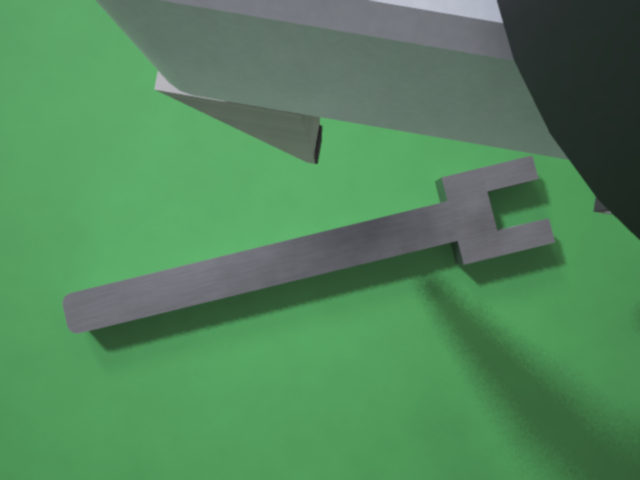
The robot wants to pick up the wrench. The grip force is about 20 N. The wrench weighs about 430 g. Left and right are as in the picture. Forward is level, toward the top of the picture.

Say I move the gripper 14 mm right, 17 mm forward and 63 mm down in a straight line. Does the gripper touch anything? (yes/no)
yes
